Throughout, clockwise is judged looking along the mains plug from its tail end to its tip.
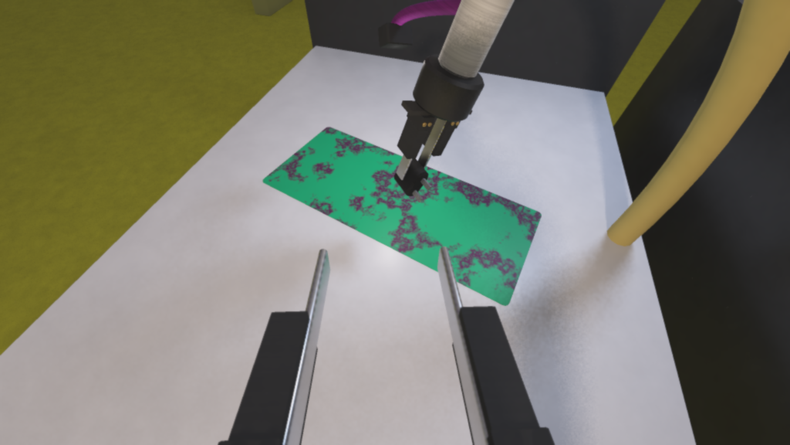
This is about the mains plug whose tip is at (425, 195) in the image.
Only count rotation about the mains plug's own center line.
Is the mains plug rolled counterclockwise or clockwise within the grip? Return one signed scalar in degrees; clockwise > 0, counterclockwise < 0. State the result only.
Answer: -15
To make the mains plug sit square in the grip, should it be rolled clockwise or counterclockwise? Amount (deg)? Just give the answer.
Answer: 15 deg clockwise
